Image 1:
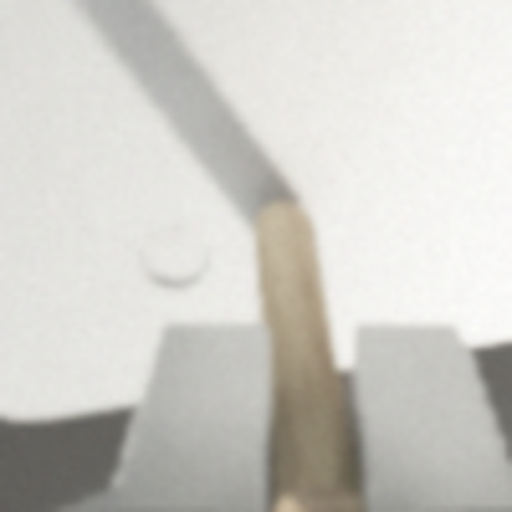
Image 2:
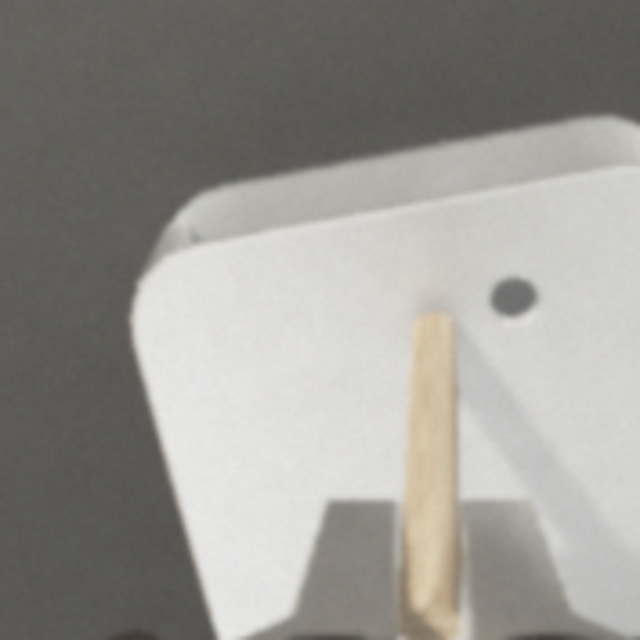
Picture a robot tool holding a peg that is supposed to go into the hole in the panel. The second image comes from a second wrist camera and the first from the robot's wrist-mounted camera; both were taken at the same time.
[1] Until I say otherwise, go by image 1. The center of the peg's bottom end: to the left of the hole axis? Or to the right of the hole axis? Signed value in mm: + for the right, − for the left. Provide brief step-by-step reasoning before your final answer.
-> Leading end at (284, 231), hole at (174, 258)
Gap along the axis ≈ 1.8 mm
Pushed straight in, it lands at (284, 223)
Its miss has a component of 108.2 px to the right
Scale that way ≈ 11.55 px/mm
Offset = 108.2 / 11.55 = 9.4 mm
=> +9.4

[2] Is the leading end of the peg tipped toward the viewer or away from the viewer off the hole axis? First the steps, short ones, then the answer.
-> If it were straight, the peg would be seen about 24° from end-on
It's seen about 19° from end-on
Its tail end leans 24 - 19 = 5° toward the viewer, so its leading end points away from the viewer
=> away

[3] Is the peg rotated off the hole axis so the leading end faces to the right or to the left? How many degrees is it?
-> left, 1°

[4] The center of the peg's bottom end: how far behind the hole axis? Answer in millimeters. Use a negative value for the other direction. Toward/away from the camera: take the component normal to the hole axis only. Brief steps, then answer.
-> Image 1: leading end at (284, 231), hole at (174, 258)
Image 2: leading end at (434, 332), hole at (514, 300)
Let g be the gap along the axis, d the offset away from image 1's camera, and s the offset to the right in image 1
s ≈ 9.4 mm
In image 1 it looks -3.1 mm out along the axis: 0.43 g + 0.9 d - 0.05 s = -3.1
In image 2 it looks 1.6 mm out along the axis: 0.34 g - 0.91 d - 0.25 s = 1.6
Solving: g = 1.7 mm, d = -3.7 mm
=> -3.7
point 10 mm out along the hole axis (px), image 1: (170, 309)
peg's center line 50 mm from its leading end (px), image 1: (314, 480)
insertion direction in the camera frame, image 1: [0.00, -0.33, 0.94]
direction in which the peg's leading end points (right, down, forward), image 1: [-0.03, -0.23, 0.97]
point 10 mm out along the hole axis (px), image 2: (520, 330)
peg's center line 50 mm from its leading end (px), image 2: (430, 584)
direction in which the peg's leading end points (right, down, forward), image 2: [0.03, -0.43, 0.90]
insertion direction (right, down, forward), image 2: [0.00, -0.33, 0.94]
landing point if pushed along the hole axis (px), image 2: (433, 327)
